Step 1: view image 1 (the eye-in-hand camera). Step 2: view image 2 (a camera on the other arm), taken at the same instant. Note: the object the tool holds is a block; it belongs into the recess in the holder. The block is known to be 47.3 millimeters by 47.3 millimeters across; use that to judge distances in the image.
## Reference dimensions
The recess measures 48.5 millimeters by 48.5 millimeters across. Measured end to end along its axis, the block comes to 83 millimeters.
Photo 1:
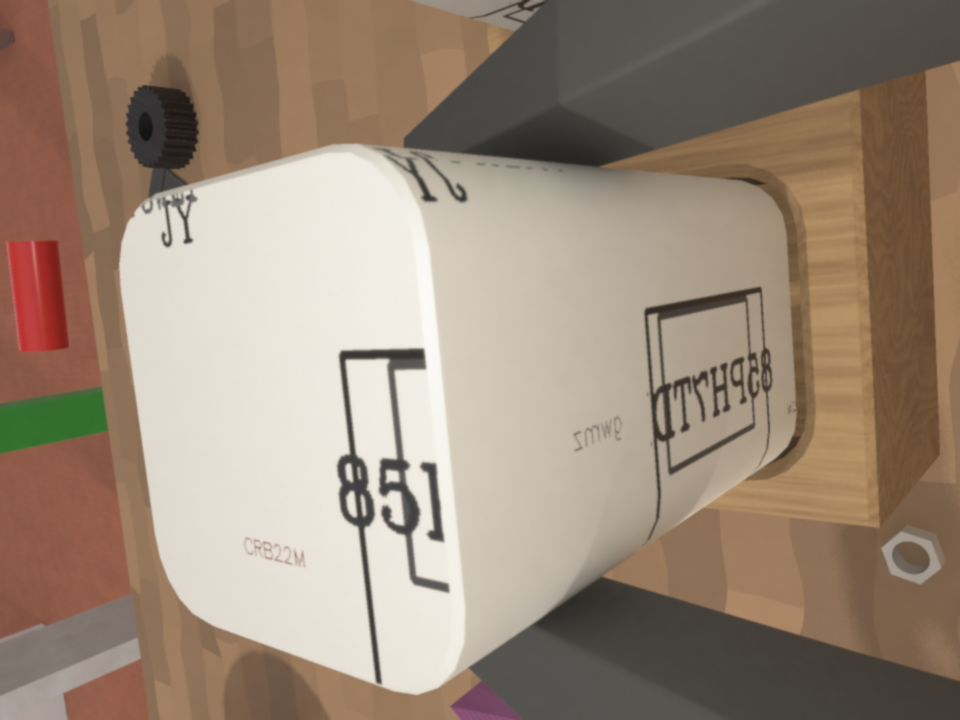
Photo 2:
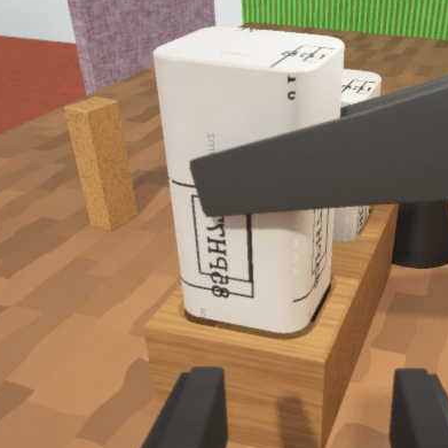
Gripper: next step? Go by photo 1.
It's lined up and straight, so guide it straight in.

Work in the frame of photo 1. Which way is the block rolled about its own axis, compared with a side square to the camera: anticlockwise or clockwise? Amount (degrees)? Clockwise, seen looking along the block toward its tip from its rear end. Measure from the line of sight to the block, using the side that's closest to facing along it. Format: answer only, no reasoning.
Clockwise, 10 deg
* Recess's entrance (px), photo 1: x=657, y=328
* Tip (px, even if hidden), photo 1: x=655, y=328
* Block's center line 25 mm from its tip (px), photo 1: x=580, y=346
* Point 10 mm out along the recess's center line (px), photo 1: x=629, y=335
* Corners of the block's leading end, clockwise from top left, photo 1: x=537, y=214, x=780, y=176, x=796, y=465, x=558, y=448
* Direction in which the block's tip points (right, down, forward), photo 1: [0.63, -0.14, 0.77]
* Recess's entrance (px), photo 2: x=260, y=293
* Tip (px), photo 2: x=260, y=292
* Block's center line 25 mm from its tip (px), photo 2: x=258, y=231
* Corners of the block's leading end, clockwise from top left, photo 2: x=227, y=255, x=332, y=274, x=299, y=337, x=178, y=313
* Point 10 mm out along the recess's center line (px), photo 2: x=259, y=270
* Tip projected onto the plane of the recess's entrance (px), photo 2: x=260, y=293
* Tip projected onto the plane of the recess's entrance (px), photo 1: x=656, y=328

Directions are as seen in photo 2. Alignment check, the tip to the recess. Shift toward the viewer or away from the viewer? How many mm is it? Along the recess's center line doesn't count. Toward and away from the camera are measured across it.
0.0 mm

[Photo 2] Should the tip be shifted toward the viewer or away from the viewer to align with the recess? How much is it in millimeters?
0.0 mm
